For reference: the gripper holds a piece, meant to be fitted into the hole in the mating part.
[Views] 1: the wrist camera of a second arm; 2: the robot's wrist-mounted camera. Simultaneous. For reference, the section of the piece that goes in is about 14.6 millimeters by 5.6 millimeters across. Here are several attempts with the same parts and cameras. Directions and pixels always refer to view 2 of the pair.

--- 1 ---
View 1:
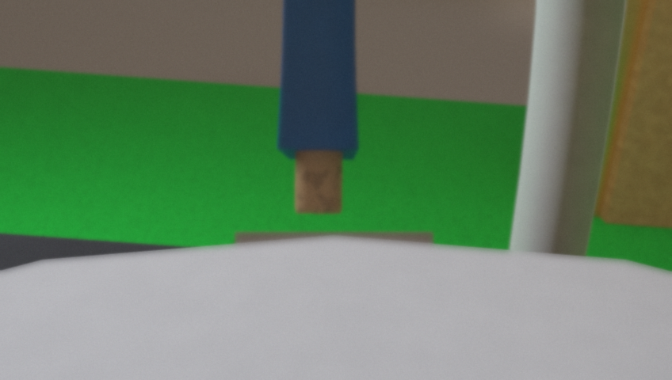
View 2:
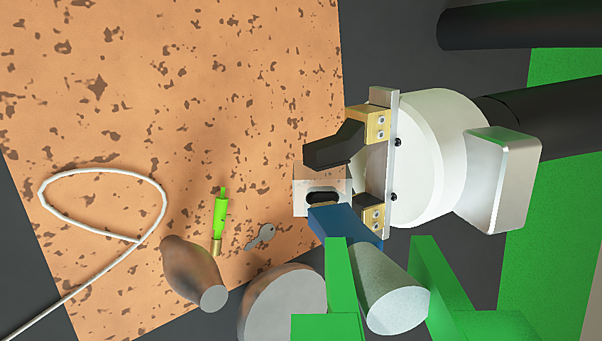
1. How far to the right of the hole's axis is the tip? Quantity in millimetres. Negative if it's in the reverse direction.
-0.2

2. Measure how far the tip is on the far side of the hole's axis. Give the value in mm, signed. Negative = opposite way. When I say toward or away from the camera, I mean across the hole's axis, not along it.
1.8
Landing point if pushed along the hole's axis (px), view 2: (322, 201)
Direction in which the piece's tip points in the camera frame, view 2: [-0.27, -0.34, 0.90]

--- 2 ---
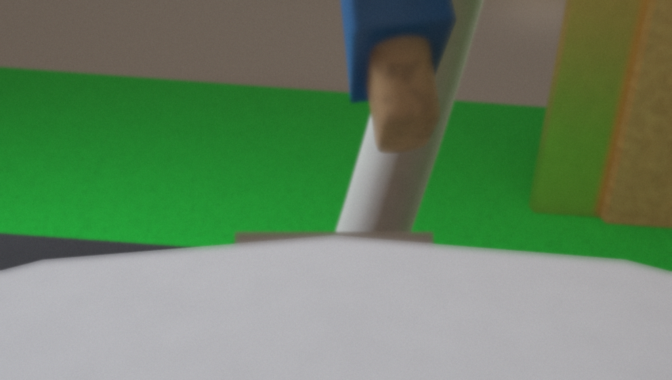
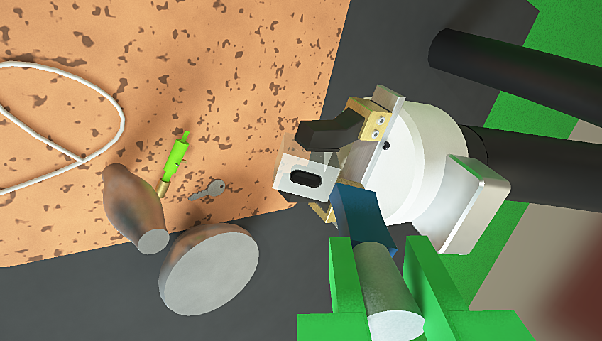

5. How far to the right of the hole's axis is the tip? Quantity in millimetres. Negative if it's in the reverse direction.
19.9

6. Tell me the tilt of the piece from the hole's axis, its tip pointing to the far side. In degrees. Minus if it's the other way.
-9
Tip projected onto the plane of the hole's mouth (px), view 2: (346, 176)
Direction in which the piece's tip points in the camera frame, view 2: [-0.08, -0.57, 0.82]
